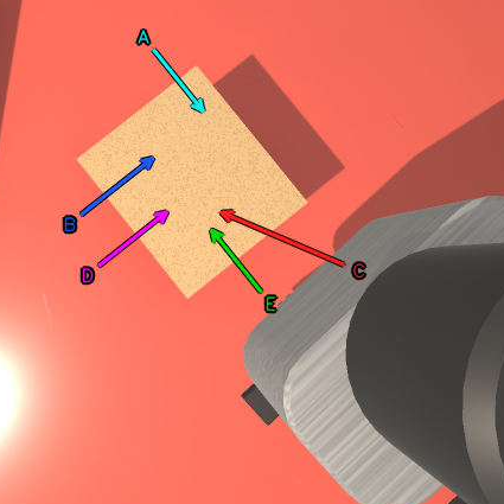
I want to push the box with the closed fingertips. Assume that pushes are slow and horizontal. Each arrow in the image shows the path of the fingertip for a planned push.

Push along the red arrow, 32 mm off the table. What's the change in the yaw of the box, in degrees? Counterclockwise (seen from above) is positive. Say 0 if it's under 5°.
0
